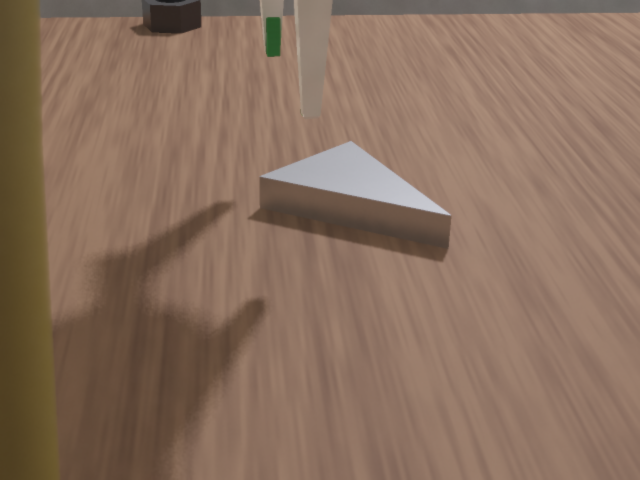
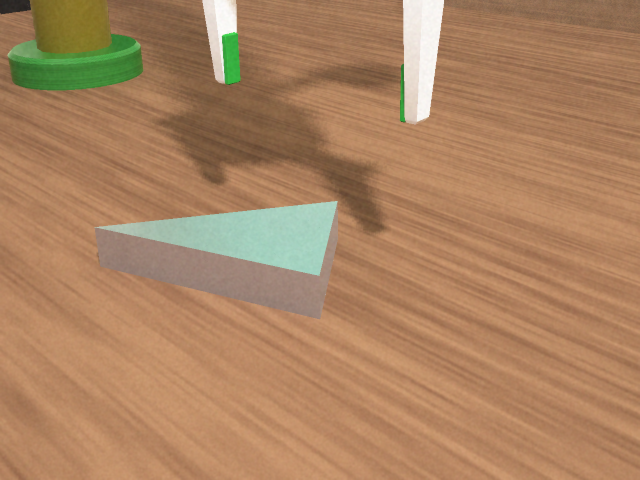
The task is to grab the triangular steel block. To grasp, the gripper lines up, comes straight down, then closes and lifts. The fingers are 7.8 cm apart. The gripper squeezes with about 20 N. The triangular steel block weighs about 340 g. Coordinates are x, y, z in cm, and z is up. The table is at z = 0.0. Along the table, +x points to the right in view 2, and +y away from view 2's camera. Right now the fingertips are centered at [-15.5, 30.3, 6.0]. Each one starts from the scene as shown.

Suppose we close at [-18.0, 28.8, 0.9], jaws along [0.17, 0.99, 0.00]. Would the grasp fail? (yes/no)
no

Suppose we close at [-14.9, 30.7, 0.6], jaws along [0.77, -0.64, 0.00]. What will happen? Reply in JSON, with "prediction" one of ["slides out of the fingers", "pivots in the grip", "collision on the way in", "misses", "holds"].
{"prediction": "slides out of the fingers"}

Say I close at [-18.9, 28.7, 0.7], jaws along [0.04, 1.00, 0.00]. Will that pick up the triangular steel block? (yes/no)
yes

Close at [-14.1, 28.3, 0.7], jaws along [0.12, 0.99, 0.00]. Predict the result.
The fingers miss it, and close on air.

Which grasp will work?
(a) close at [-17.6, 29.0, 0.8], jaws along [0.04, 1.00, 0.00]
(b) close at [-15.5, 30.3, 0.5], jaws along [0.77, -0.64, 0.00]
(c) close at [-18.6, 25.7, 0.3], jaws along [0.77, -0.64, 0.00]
(a)

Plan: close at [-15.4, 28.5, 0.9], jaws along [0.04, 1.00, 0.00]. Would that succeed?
Yes

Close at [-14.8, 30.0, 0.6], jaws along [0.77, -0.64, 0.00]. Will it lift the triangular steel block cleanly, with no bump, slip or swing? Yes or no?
No

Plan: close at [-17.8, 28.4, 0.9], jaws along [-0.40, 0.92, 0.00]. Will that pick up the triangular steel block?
Yes

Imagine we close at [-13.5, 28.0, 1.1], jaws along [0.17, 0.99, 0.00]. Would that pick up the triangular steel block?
No

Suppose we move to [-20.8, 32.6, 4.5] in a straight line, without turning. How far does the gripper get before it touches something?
All the way

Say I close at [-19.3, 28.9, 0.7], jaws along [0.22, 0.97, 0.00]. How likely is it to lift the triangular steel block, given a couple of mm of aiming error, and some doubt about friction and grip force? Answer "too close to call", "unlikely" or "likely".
likely
